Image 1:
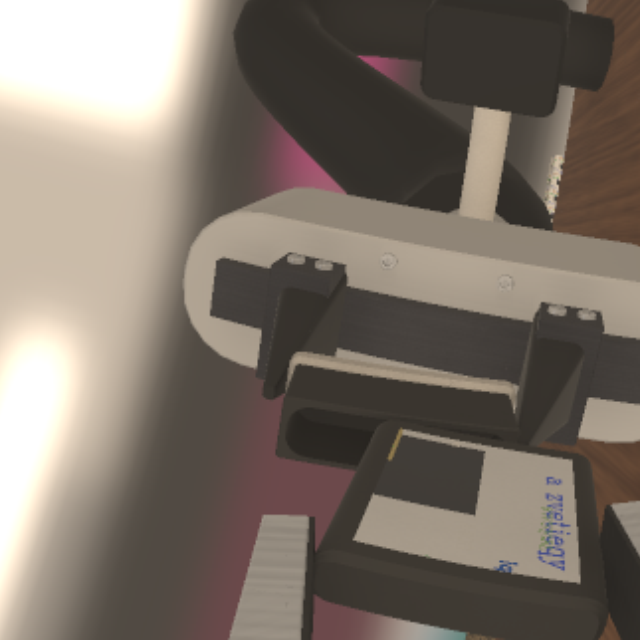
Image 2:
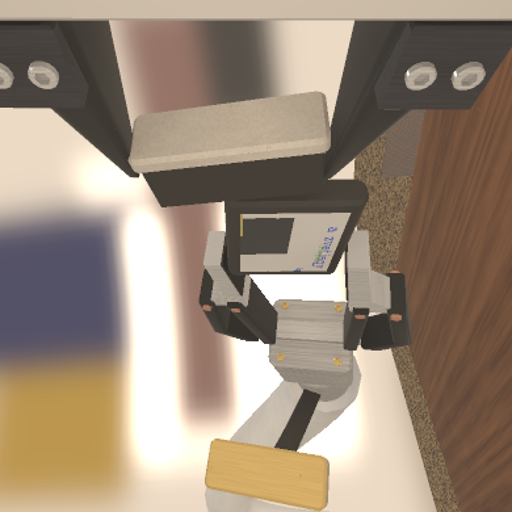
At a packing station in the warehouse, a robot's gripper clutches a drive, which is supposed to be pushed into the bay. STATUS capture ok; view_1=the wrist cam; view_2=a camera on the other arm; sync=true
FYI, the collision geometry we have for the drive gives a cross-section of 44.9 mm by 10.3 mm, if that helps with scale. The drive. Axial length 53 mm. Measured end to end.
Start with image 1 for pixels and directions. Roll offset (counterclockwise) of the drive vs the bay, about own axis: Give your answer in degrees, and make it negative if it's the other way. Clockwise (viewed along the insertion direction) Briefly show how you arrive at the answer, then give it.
Across its leading end, its midline runs from (381, 436) to (582, 473)
Matched to the bay, that would run from (381, 437) to (583, 473)
So it's rolled about 0°
Answer: 0

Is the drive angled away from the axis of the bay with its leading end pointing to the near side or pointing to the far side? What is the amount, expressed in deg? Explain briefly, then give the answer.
If it were straight, the drive would be seen about 29° from end-on
It's seen about 27° from end-on
Its rear end leans 29 - 27 = 2° to the near side, so its leading end points to the far side
Answer: 2° to the far side

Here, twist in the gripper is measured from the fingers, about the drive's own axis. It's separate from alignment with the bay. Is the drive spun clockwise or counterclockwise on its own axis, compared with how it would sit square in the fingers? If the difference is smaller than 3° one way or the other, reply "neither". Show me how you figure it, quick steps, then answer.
Across its leading end, its midline runs from (381, 436) to (582, 473)
Square in the fingers, that would run from (379, 449) to (585, 461)
So it's rolled about 8° clockwise
Answer: Clockwise

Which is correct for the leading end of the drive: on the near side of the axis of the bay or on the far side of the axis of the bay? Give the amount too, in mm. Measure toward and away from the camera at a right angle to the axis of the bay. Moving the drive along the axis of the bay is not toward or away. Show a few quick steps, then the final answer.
Image 1: leading end at (482, 457), bay at (396, 446)
Image 2: leading end at (296, 190), bay at (239, 180)
Let g be the gap along the axis, d the offset away from image 1's camera, and s the offset to the right in image 1
s ≈ 17.3 mm
In image 1 it looks 2.1 mm out along the axis: 0.47 g + 0.88 d - 0.09 s = 2.1
In image 2 it looks 7.5 mm out along the axis: 0.61 g - 0.72 d + 0.34 s = 7.5
Solving: g = 4.6 mm, d = 1.7 mm
Answer: 1.7 mm to the far side

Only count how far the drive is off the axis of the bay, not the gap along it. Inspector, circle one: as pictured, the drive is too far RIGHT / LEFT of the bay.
Right

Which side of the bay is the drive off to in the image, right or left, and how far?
Right, 17.3 mm

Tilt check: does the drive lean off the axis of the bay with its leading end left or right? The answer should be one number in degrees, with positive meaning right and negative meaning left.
8

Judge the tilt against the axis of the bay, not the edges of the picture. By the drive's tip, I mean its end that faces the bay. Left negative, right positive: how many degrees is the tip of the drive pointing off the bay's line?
8°
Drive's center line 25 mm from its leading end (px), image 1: (472, 517)
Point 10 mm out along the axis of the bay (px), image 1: (396, 469)
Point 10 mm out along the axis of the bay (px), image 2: (243, 198)
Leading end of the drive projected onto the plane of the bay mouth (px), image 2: (295, 181)
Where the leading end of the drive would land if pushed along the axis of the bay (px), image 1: (480, 446)
